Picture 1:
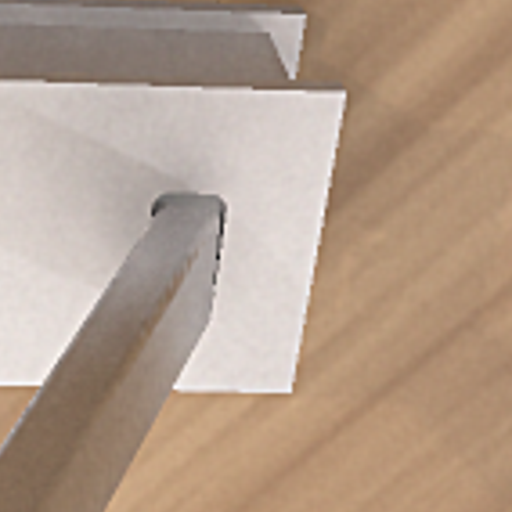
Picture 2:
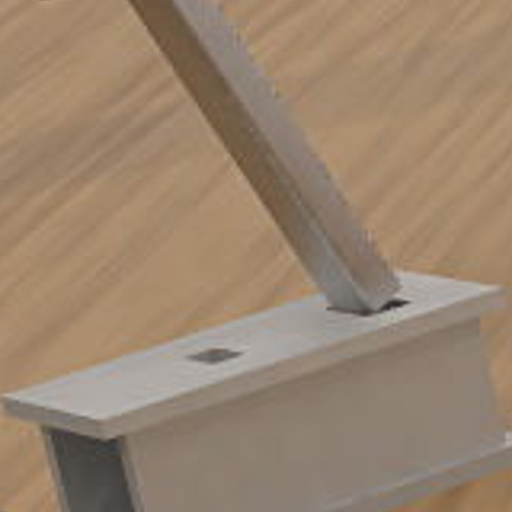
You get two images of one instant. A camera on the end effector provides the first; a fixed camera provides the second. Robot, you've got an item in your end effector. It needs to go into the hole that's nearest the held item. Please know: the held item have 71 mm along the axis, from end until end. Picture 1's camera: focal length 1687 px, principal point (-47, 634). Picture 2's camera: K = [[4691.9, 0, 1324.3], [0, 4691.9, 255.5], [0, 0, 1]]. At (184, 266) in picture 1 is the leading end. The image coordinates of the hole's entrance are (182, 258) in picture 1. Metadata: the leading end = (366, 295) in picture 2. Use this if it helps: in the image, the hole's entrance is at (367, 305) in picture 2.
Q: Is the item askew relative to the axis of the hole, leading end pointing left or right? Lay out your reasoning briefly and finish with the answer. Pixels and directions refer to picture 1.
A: Leading end at (184, 266)
30 mm back along its center line: (90, 421)
If it were straight, that would be at (225, 425)
The difference has a component of 130.1 px left
At about 11.91 px/mm, that's 130.1 / 11.91 = 10.9 mm
Its tail end leans asin(10.9 / 30) = 21° that way, so its leading end points right
Answer: right
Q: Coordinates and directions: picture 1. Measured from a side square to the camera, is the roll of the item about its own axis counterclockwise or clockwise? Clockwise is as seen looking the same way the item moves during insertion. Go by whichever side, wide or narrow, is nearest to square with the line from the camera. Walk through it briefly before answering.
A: Across its leading end, its midline runs from (154, 260) to (215, 271)
Square to the camera, that would run from (157, 249) to (211, 282)
So it's rolled about 24° counterclockwise
Answer: counterclockwise
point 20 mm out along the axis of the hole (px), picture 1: (208, 357)
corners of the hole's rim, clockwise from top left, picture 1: (153, 192), (228, 194), (210, 320), (139, 318)
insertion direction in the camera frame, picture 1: [-0.01, -0.62, 0.79]
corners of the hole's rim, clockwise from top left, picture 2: (322, 309), (367, 294), (413, 302), (367, 317)
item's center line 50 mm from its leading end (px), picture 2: (175, 6)
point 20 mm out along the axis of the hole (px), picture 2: (335, 167)
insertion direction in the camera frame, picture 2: [0.17, 0.96, 0.23]
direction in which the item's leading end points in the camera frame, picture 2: [0.41, 0.78, 0.47]
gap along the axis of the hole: 1.4 mm
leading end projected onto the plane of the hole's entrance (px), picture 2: (368, 305)
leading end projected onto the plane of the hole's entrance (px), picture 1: (182, 259)
